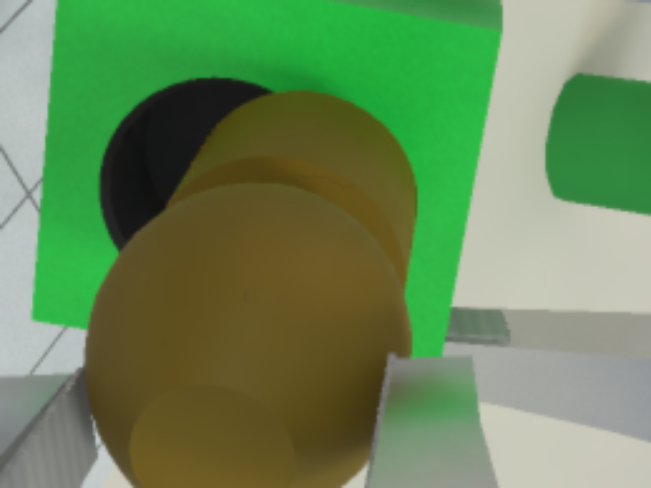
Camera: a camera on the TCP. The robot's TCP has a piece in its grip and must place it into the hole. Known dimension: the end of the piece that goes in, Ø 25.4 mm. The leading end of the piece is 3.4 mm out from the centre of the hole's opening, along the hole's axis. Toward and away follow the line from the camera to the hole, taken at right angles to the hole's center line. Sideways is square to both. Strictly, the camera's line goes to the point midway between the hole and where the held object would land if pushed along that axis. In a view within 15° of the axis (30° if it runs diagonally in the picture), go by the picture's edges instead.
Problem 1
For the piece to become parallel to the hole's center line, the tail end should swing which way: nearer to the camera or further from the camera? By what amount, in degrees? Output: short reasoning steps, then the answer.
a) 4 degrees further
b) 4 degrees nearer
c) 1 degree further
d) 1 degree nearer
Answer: If it were straight, the piece would be seen about 20° from end-on
It's seen about 24° from end-on
Its tail end leans 24 - 20 = 4° further from the camera, so its leading end points nearer to the camera
Answer: b
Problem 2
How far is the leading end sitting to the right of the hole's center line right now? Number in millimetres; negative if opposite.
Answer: +8.3
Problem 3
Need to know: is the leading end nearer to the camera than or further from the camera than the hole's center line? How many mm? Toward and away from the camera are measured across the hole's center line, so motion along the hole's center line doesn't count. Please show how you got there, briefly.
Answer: Leading end at x=306, y=194, hole at x=221, y=198
Gap along the axis ≈ 3.4 mm
Pushed straight in, it lands at x=310, y=184
Its miss has a component of 52.1 px nearer to the camera
Scale that way ≈ 8.11 px/mm
Offset = 52.1 / 8.11 = 6.4 mm
Answer: 6.4 mm nearer
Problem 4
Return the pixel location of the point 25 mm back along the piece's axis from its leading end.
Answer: x=269, y=296
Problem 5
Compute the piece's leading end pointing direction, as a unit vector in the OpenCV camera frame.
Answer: [0.05, -0.37, 0.93]
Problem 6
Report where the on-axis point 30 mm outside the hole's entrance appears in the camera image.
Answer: x=160, y=301
